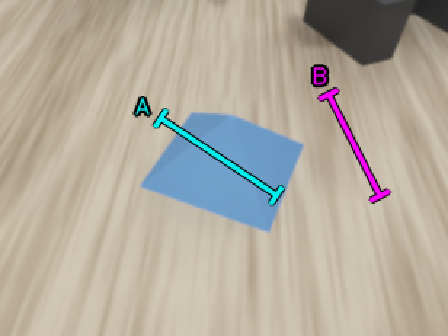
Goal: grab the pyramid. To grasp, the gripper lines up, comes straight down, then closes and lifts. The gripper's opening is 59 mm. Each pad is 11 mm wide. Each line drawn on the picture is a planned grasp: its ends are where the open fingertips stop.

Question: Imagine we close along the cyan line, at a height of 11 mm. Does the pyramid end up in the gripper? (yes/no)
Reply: no
